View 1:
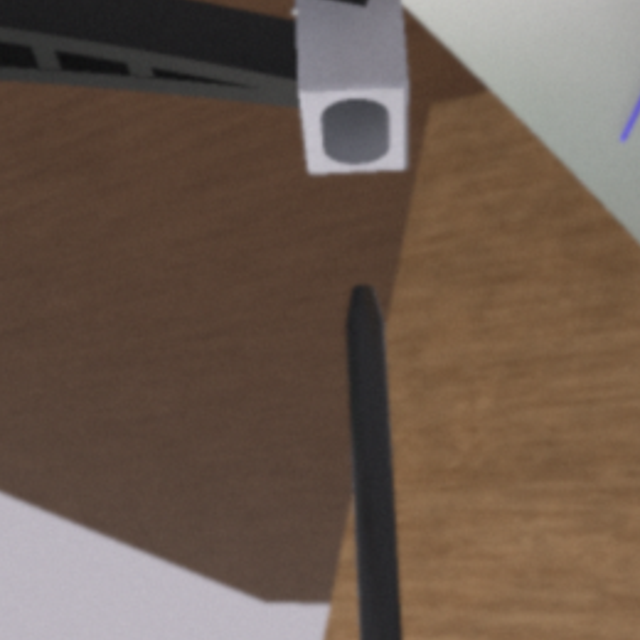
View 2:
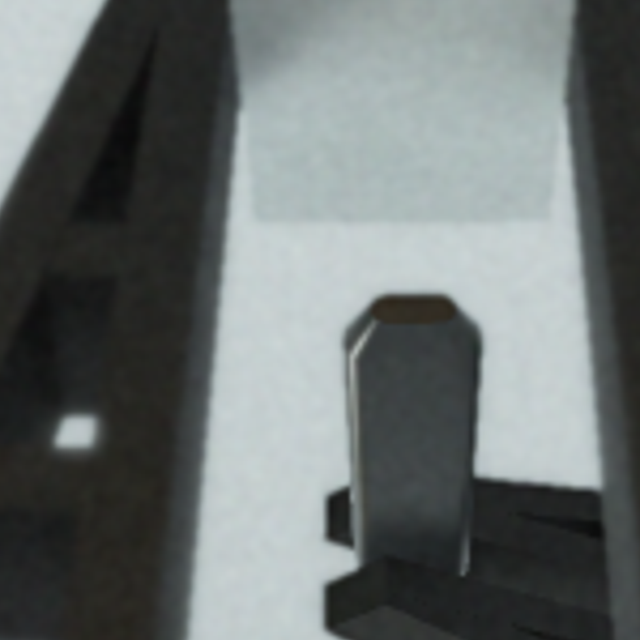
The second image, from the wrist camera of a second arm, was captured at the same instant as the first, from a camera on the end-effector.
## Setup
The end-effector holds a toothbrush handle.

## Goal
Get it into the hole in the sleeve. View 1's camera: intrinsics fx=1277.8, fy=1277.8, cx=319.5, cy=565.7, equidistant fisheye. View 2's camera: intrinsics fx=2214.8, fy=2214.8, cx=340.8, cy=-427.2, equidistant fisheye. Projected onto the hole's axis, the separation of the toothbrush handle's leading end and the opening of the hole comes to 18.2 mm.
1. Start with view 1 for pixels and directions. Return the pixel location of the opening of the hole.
(355, 132)

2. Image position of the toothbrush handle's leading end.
(363, 297)

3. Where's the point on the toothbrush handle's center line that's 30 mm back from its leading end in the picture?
(380, 625)

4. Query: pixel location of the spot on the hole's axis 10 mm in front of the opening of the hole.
(360, 221)

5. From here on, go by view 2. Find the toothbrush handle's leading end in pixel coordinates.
(413, 307)

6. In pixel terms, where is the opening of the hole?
(402, 145)

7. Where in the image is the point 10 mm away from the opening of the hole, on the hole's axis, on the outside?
(402, 238)

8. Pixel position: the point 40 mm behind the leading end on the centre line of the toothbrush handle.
(412, 550)

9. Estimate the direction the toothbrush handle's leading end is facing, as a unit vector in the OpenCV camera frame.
[-0.02, -0.73, -0.69]

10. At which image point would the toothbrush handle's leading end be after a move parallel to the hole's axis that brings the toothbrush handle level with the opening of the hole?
(414, 147)

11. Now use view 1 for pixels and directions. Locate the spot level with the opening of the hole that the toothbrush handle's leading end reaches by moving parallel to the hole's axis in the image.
(354, 129)

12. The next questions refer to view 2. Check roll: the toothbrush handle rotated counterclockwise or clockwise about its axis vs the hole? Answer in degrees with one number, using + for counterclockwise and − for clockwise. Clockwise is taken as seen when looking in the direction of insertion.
0.0

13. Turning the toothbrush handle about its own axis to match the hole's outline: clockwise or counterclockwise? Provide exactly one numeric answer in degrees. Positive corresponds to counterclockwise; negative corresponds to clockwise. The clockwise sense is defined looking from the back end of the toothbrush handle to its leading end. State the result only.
0.0

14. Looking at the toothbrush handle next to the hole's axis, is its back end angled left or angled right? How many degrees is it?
Right, 0.1°

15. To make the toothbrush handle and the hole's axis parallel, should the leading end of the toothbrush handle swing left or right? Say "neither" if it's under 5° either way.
neither

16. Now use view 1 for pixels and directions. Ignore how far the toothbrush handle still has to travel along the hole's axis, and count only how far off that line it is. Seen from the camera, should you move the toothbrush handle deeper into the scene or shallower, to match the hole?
Deeper

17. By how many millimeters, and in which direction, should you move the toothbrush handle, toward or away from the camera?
1 mm away from the camera
